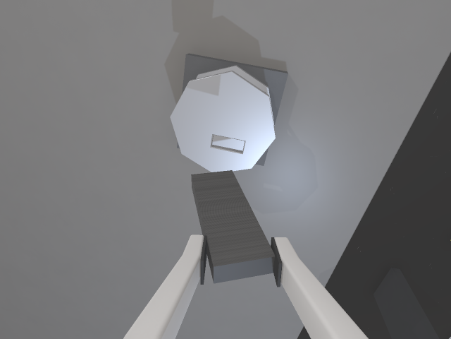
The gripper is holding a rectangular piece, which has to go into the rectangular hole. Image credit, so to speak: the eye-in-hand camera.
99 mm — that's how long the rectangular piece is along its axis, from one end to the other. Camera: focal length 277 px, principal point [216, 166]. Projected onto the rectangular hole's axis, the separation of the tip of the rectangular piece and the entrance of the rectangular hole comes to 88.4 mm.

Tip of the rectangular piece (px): [211, 179]
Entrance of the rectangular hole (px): [227, 144]
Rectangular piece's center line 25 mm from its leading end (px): [217, 195]
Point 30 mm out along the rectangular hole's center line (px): [224, 154]
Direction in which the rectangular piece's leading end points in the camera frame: [-0.20, -0.48, 0.85]
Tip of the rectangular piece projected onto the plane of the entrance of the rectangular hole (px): [224, 142]
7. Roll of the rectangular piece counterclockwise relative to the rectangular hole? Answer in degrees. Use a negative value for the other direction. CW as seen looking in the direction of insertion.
9
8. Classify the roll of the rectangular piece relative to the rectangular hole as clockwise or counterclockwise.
Counterclockwise
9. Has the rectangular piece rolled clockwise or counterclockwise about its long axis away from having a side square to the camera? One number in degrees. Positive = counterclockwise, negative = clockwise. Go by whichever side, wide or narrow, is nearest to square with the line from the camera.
-16
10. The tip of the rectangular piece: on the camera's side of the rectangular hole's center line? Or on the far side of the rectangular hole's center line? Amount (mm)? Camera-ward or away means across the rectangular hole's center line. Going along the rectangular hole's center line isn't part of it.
1.4 mm to the camera's side
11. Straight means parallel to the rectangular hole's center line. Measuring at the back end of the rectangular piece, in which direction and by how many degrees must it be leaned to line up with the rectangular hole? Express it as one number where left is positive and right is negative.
+20°
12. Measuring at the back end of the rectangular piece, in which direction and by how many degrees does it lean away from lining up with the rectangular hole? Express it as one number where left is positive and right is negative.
-20°
